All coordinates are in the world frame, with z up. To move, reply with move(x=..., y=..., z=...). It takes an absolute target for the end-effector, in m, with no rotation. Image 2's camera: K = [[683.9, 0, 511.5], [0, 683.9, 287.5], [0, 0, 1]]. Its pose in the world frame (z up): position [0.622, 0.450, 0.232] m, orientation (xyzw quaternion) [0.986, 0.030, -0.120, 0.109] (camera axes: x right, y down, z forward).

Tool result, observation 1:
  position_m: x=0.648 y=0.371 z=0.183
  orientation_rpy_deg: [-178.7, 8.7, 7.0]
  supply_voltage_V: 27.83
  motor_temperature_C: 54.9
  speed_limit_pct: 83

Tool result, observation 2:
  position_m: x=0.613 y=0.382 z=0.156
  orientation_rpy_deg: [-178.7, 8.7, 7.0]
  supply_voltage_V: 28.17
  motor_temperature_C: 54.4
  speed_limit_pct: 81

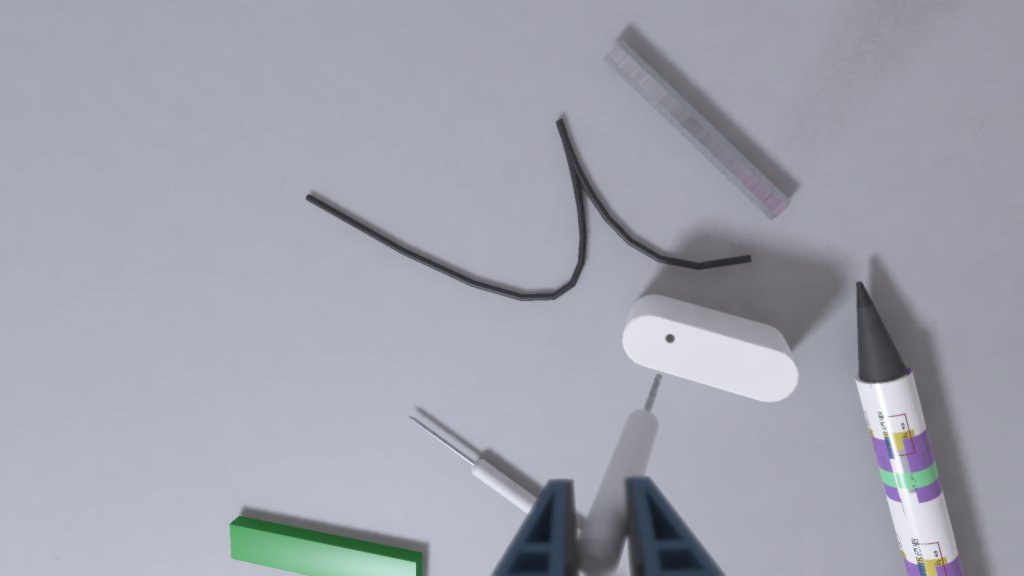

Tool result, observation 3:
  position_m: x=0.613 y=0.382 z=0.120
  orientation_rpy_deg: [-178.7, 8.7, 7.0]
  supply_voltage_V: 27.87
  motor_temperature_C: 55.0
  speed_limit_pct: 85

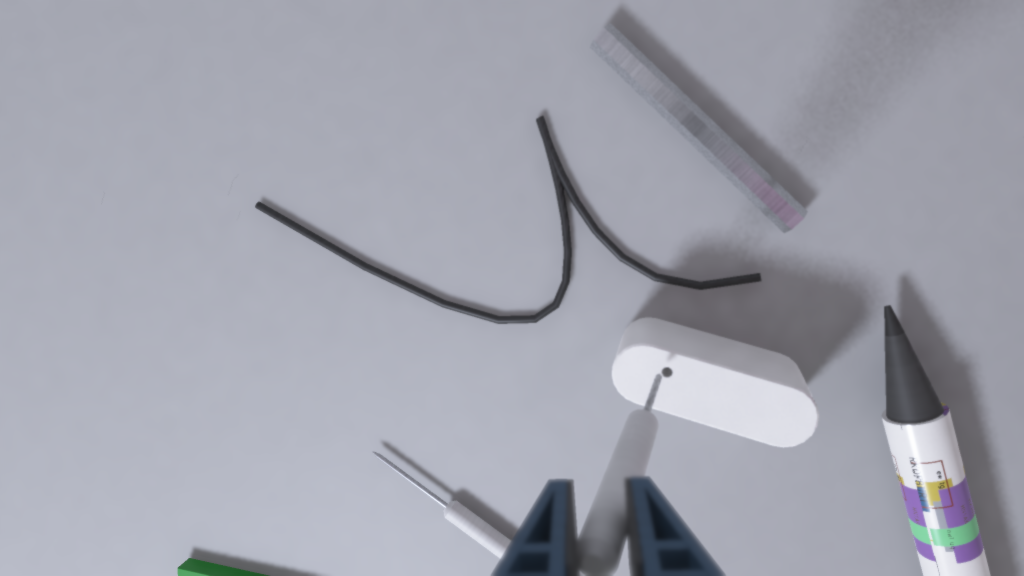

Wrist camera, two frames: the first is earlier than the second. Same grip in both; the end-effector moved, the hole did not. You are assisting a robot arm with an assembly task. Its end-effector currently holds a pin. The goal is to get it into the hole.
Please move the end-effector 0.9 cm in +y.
move(x=0.613, y=0.391, z=0.120)
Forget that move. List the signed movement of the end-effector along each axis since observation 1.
x=-0.035 y=0.011 z=-0.063
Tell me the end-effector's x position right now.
0.613 m
